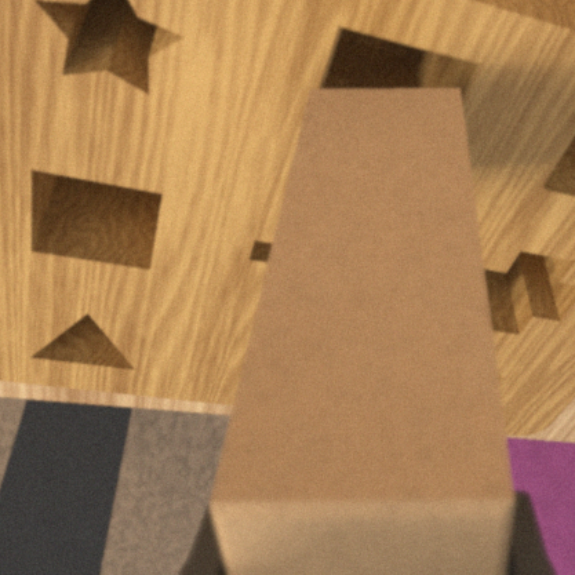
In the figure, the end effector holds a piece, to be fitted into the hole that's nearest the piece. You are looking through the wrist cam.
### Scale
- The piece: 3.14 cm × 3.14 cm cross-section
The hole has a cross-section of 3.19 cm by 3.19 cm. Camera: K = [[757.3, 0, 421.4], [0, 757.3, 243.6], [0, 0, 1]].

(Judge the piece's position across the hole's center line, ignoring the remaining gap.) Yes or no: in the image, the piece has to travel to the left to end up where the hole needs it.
No
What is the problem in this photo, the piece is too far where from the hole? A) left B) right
A
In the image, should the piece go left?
No
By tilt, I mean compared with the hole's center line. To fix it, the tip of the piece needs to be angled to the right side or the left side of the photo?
It needs to be angled to the left side.
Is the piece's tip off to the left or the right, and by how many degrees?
The right, 3.5°
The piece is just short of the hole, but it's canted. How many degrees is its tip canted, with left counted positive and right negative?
-3.5°
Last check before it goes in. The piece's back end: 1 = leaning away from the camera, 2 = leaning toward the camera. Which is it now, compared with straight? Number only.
2
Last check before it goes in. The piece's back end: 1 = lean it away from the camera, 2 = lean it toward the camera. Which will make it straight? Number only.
1
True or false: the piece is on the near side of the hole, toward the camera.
False
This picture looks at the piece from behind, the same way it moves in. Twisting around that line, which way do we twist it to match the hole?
Clockwise.
